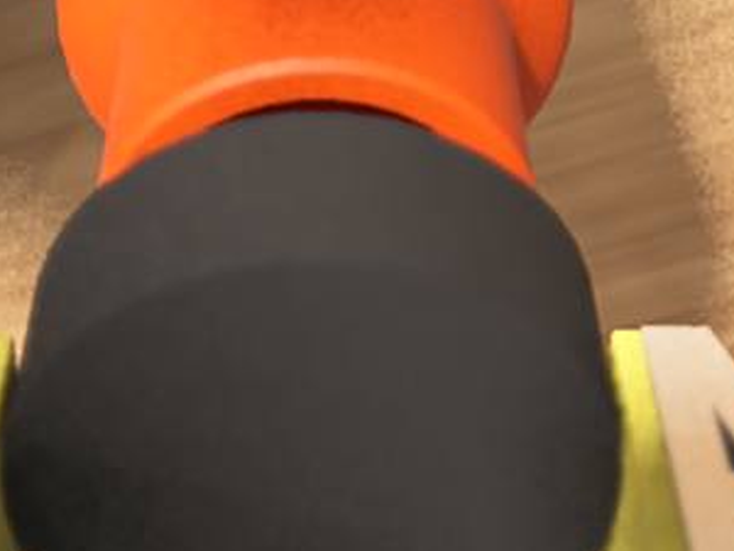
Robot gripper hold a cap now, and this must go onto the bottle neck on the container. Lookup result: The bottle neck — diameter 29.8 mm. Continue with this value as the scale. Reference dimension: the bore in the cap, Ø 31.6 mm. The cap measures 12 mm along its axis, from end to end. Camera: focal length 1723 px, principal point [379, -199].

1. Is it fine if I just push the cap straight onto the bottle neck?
Yes. It's lined up and straight, so slide it straight on.
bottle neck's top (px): [317, 244]
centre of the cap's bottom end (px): [314, 330]
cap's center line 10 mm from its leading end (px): [314, 461]
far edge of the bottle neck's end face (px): [317, 397]
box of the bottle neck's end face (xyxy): [102, 71, 531, 396]
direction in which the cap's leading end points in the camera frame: [-0.03, -0.48, 0.88]
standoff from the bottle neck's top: 7.9 mm
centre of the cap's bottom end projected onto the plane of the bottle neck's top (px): [314, 242]
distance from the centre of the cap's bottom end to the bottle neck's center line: 0.2 mm
